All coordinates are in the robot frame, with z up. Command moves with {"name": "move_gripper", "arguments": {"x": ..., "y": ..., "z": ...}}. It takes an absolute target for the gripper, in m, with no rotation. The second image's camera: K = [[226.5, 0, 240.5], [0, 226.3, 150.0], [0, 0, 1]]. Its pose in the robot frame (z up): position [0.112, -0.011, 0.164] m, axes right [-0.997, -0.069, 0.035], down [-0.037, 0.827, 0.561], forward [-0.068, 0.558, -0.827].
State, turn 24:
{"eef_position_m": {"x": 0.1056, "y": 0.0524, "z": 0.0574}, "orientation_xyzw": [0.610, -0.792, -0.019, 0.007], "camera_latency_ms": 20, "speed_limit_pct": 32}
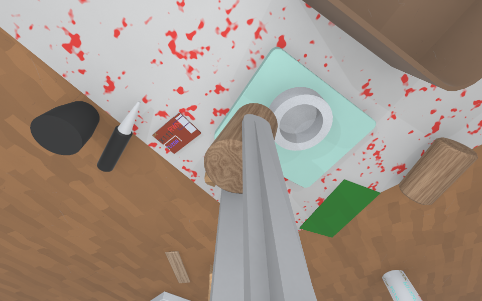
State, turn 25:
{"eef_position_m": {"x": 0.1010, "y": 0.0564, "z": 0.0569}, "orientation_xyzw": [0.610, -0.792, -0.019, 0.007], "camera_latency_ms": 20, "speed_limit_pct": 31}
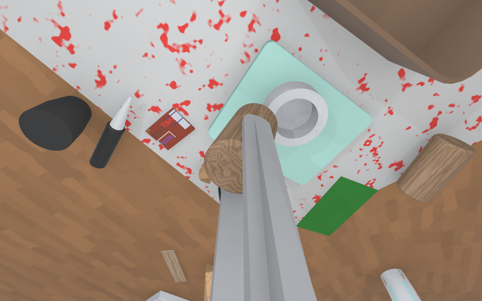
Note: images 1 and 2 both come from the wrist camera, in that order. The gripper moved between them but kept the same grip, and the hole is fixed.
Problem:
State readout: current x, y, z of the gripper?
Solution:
{"x": 0.1010, "y": 0.0564, "z": 0.0569}
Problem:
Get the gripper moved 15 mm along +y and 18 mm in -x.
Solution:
{"name": "move_gripper", "arguments": {"x": 0.0830, "y": 0.0714, "z": 0.0569}}
